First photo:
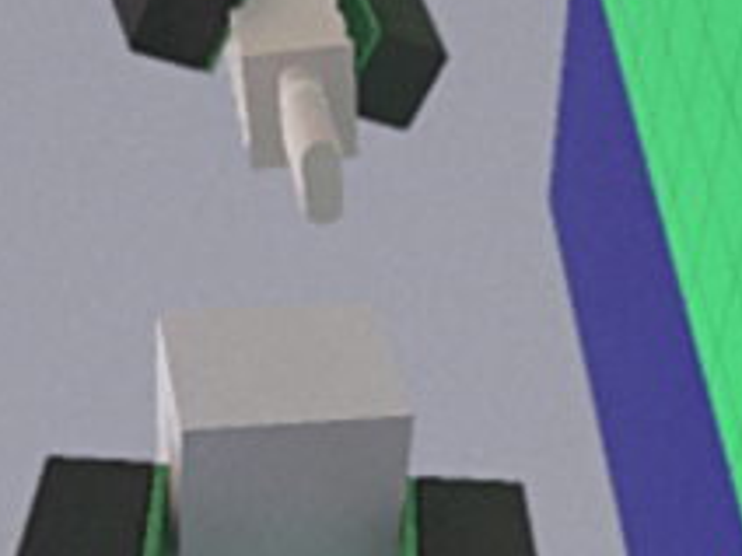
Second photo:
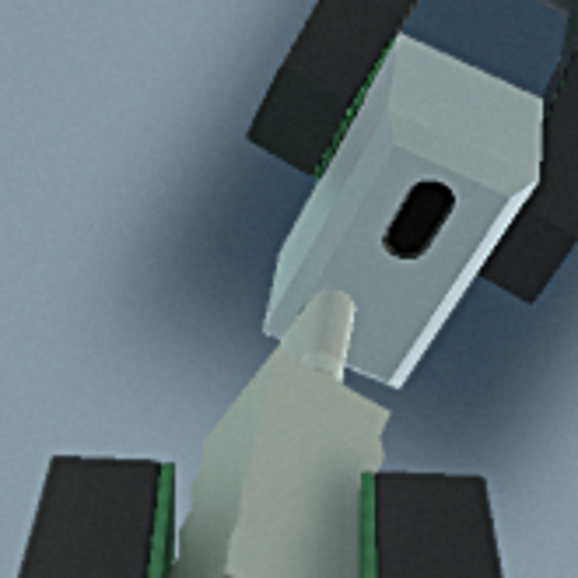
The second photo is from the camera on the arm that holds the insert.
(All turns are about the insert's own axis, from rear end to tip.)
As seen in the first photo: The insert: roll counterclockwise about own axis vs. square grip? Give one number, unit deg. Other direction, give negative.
28.3
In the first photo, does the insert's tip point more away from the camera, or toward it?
Toward
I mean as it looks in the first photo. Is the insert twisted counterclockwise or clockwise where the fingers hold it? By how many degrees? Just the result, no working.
Counterclockwise, 28.3°
